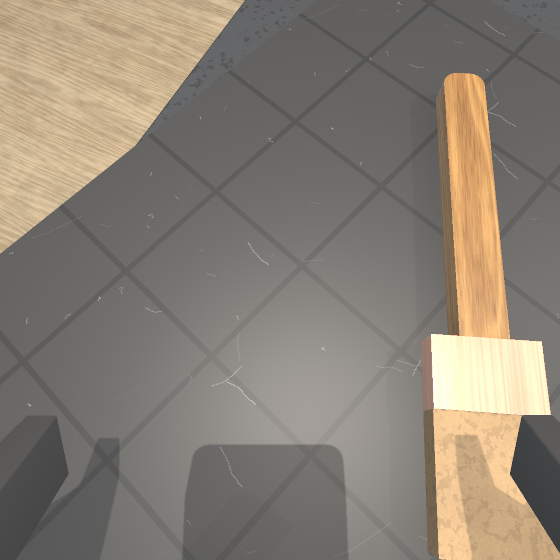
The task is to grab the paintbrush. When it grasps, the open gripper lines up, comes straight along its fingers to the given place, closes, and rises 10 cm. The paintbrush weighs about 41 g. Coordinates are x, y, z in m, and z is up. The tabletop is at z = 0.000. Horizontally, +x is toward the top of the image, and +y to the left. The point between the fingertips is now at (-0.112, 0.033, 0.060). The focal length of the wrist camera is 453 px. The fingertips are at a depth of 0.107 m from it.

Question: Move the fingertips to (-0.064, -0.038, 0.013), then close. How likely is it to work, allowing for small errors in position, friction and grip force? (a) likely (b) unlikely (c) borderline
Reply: a
